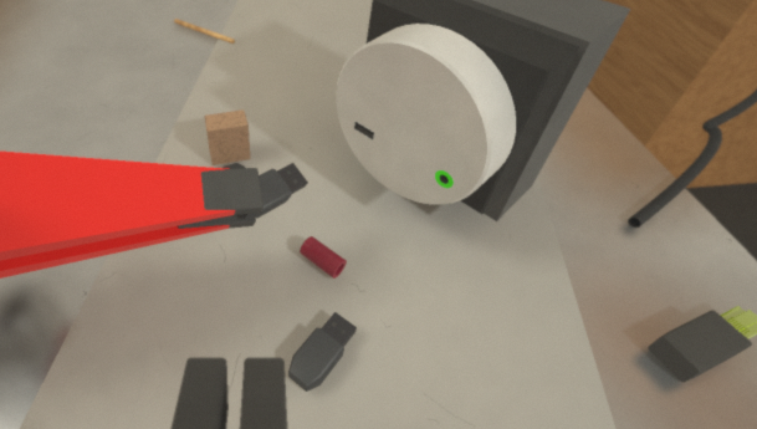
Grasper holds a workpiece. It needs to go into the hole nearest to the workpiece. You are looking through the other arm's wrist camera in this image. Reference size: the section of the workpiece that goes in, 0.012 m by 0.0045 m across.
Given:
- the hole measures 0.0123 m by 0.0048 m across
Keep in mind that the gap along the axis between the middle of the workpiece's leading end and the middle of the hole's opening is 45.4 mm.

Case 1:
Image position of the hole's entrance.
(364, 130)
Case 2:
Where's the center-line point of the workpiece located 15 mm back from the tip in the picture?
(275, 187)
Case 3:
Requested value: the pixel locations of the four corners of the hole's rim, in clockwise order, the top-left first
(355, 121), (374, 132), (372, 140), (354, 128)
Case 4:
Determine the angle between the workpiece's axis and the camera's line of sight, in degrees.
55
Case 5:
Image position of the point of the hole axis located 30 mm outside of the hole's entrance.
(322, 158)
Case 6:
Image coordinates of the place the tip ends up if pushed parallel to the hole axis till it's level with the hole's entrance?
(363, 131)
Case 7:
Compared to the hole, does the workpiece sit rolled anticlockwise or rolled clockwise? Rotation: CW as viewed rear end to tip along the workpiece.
clockwise
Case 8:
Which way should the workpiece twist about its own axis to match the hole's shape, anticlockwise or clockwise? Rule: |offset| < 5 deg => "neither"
anticlockwise
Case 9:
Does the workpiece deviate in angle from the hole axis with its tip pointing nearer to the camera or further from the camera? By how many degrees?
5 deg further
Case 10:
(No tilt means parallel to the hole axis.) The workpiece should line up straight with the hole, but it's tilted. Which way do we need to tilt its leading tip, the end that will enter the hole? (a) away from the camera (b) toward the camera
b
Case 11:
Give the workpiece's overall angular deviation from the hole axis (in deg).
7
